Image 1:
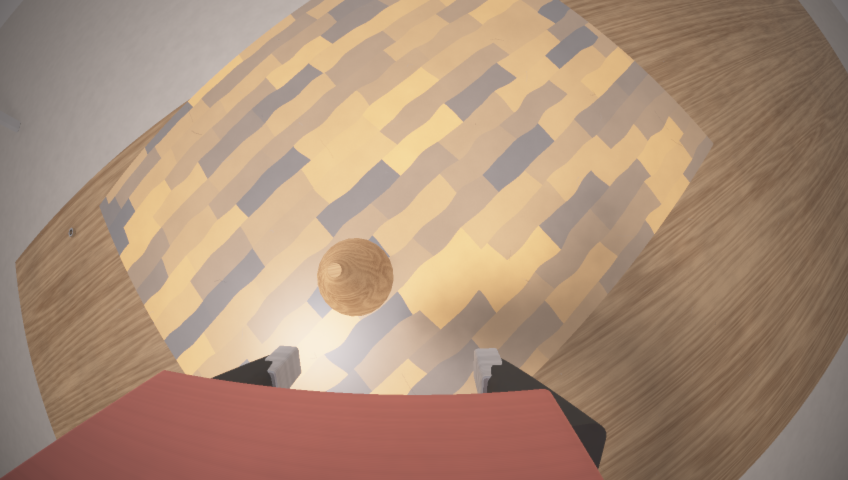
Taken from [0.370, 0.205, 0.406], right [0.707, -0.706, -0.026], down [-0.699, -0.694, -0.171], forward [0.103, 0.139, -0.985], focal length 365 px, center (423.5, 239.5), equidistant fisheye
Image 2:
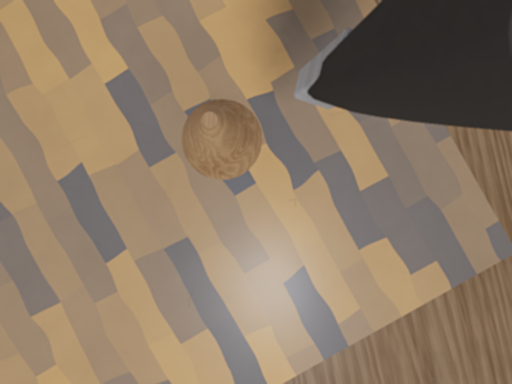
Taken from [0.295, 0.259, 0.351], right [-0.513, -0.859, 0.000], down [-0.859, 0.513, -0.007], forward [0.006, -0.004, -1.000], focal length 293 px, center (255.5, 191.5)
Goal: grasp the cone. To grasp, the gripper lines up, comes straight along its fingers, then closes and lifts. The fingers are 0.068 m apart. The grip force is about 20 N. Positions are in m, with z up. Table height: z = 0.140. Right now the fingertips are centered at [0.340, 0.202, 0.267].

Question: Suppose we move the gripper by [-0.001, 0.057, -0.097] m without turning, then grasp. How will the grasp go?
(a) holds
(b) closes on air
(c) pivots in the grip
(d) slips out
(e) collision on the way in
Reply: a

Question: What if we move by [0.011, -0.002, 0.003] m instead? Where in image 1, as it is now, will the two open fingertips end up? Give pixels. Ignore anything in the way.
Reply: [319, 347] and [498, 347]

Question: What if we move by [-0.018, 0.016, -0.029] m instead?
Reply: [277, 350] and [415, 356]
